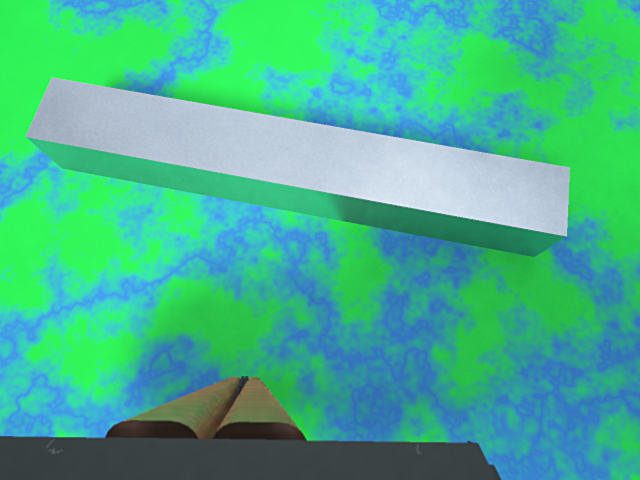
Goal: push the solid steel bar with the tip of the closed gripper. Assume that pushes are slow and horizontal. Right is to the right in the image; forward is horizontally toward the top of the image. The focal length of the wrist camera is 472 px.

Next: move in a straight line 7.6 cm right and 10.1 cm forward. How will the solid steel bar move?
It slides, and turns counterclockwise by about 30° (seen from above).

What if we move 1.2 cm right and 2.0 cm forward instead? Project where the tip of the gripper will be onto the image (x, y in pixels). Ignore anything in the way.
(287, 319)
